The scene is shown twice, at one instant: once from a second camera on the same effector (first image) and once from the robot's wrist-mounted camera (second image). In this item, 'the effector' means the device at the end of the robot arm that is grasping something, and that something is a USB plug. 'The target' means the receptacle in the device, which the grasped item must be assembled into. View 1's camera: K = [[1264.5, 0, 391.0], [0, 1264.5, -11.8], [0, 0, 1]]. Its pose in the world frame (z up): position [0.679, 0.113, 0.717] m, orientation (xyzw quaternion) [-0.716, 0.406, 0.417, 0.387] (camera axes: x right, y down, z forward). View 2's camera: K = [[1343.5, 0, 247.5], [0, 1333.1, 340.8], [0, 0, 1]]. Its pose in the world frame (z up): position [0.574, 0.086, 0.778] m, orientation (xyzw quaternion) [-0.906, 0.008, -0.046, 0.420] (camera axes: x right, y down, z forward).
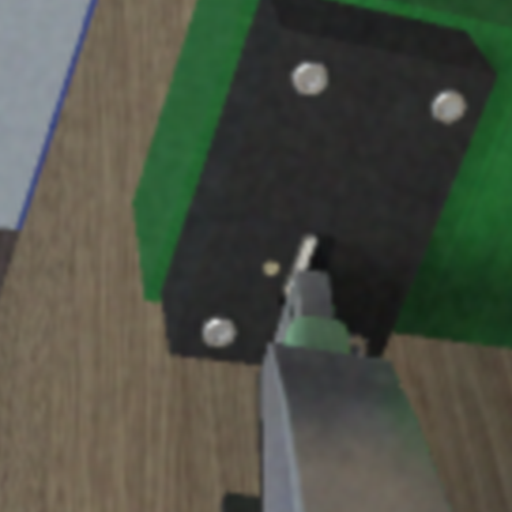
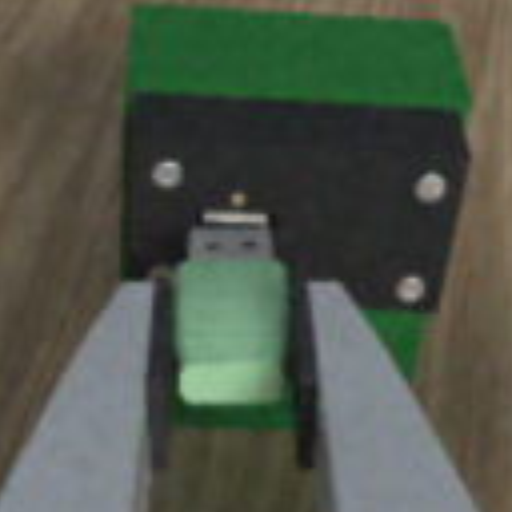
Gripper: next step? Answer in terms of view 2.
Swing the USB plug's back end 7.9 deg away from the camera, pivoting on its tip. Twist it 4.1 deg clockwise, as seen from its back end. Move the USB plug 0.8 mm right and 2.1 mm away from the camera. Then push it straight in.
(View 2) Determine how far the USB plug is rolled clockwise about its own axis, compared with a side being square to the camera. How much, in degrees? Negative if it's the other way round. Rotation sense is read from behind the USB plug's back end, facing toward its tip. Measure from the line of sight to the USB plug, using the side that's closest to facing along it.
0.2
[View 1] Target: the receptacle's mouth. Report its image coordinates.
(307, 272)
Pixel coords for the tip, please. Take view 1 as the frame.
(301, 307)
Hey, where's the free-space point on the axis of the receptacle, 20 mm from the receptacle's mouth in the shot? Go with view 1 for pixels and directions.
(338, 369)
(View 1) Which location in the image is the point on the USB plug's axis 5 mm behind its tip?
(303, 330)
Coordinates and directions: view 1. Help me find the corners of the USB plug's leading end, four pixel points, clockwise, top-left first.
(295, 266), (329, 272), (306, 346), (274, 341)
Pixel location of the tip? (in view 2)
(230, 241)
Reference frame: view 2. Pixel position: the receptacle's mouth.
(235, 226)
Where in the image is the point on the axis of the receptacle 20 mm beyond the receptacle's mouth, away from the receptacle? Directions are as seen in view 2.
(237, 306)
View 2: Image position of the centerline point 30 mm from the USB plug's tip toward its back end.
(231, 347)
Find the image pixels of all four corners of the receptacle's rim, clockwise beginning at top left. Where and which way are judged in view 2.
(195, 211), (276, 215), (273, 241), (194, 237)
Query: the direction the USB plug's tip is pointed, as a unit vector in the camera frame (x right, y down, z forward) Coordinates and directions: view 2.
[-0.02, -0.53, 0.84]
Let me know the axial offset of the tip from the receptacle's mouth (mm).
6.8 mm
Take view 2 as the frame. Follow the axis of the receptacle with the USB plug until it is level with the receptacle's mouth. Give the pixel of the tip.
(229, 215)
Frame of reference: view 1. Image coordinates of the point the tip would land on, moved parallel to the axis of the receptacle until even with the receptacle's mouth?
(292, 275)
